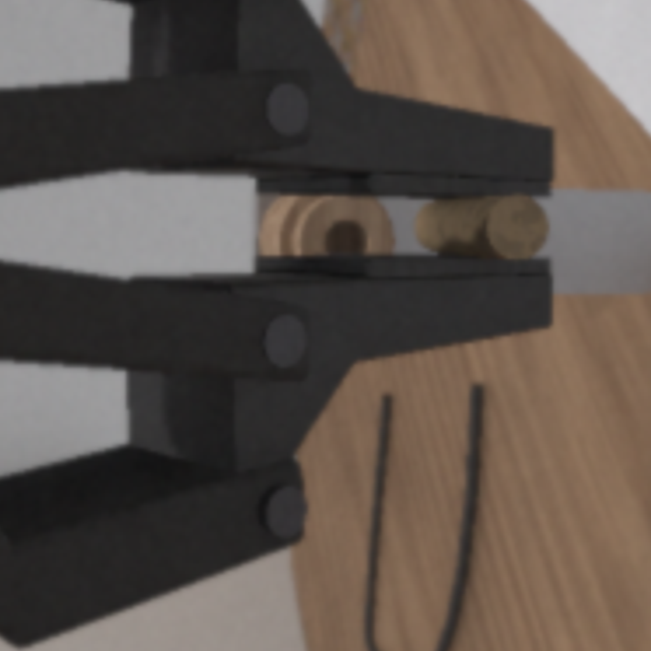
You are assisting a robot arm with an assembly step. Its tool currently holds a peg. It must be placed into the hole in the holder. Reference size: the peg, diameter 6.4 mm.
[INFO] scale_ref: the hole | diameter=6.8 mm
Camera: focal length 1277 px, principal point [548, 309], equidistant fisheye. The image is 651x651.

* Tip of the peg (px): [439, 226]
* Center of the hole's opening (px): [346, 242]
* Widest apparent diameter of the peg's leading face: 53 px
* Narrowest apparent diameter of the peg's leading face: 51 px
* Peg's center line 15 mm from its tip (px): [475, 226]
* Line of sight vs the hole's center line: 11 degrees
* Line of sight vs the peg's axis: 15 degrees
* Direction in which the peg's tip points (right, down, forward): [-0.34, -0.07, 0.94]

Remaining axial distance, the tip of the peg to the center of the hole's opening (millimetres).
Hard to tell when looking along the axis: probably 35 to 55 mm. A side view would settle it.
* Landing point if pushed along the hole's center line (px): [369, 225]
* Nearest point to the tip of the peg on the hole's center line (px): [411, 247]

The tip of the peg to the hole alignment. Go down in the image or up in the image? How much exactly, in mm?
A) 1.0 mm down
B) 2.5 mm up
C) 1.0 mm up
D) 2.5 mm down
D

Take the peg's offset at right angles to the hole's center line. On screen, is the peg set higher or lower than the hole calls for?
higher

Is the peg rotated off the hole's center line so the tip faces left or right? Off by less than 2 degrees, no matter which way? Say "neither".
neither
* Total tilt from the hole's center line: 0 degrees
